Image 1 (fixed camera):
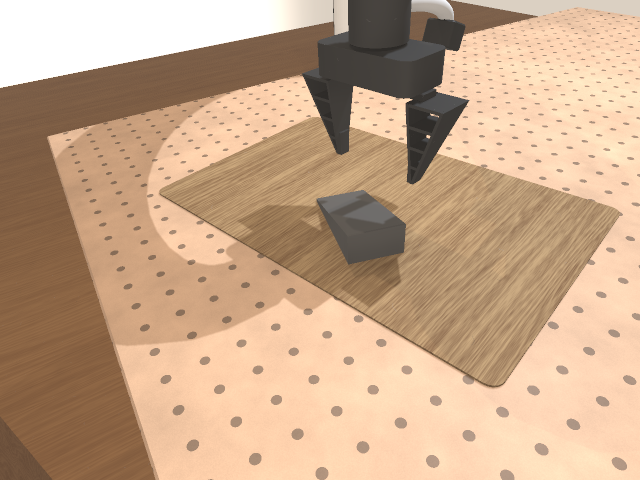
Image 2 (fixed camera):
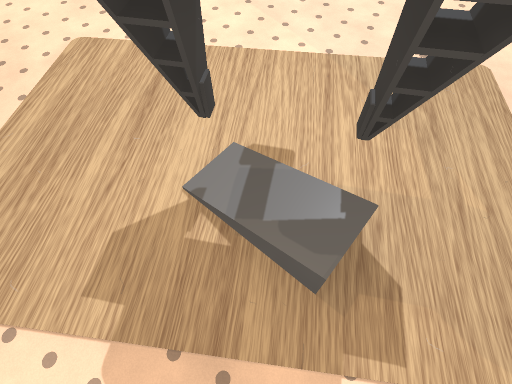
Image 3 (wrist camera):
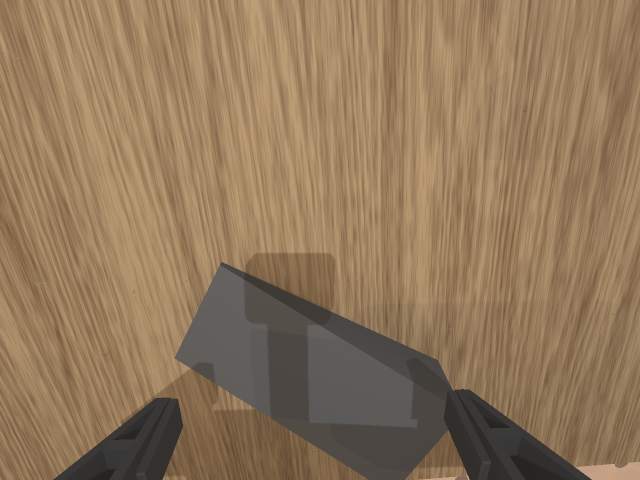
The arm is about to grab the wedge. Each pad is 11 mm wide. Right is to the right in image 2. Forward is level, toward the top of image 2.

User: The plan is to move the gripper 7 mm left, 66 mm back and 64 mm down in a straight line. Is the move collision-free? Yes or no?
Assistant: No
